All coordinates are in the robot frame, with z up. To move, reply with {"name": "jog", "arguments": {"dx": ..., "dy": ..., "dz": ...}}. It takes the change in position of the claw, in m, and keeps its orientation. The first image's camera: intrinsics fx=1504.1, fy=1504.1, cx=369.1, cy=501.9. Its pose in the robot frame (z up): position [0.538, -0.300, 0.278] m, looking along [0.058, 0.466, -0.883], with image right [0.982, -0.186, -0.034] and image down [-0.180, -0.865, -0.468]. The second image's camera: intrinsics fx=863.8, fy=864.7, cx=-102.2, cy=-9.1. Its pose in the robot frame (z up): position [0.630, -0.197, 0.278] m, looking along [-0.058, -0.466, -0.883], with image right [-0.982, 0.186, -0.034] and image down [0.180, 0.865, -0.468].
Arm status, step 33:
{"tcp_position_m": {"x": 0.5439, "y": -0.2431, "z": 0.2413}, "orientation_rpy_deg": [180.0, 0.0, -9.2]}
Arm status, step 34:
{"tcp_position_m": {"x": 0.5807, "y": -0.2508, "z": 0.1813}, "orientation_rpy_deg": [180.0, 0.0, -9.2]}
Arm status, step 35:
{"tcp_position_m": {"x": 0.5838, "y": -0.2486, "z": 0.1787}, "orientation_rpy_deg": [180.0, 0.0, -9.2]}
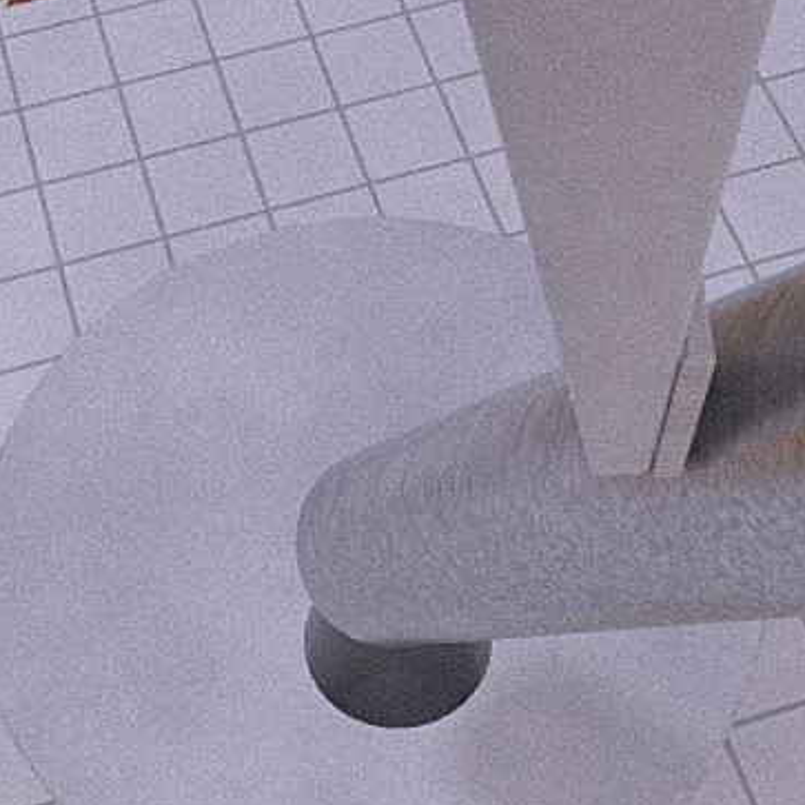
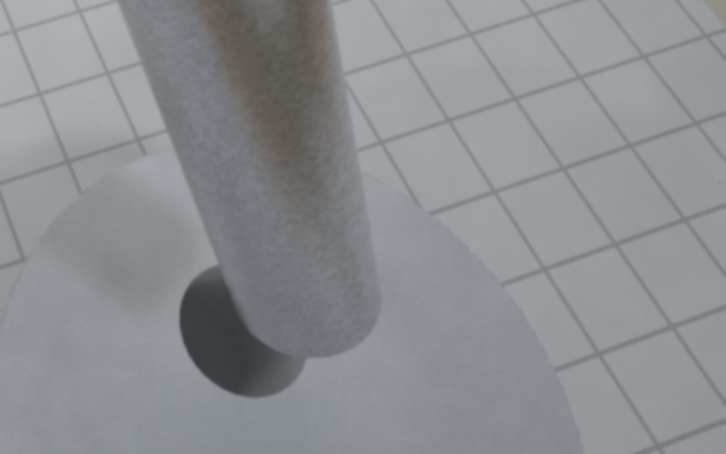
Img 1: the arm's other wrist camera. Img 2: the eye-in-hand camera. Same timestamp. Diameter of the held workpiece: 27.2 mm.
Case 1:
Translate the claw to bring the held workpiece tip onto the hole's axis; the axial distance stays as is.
{"name": "jog", "arguments": {"dx": 0.0007, "dy": 0.0025, "dz": 0.0000}}
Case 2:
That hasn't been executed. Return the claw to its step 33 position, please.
{"name": "jog", "arguments": {"dx": -0.0399, "dy": 0.0055, "dz": 0.0626}}
